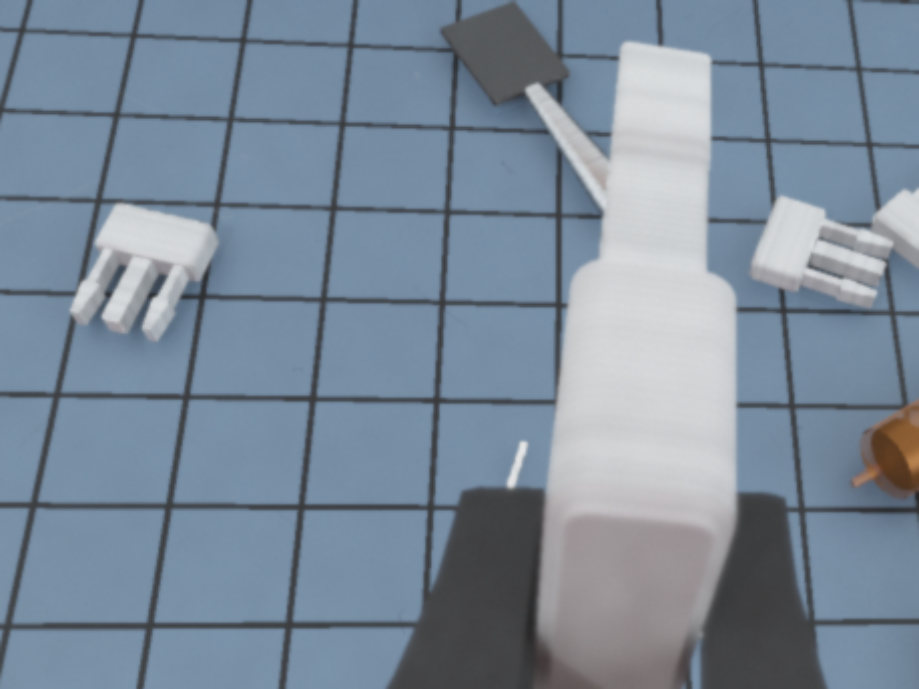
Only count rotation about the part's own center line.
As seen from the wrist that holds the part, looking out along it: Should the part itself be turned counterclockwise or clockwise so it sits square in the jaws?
counterclockwise
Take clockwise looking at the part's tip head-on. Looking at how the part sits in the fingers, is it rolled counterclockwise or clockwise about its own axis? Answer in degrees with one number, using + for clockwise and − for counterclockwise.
-8.5
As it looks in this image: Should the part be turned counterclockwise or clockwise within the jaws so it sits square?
counterclockwise
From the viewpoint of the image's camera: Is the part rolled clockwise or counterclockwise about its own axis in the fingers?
clockwise
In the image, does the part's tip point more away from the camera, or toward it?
away
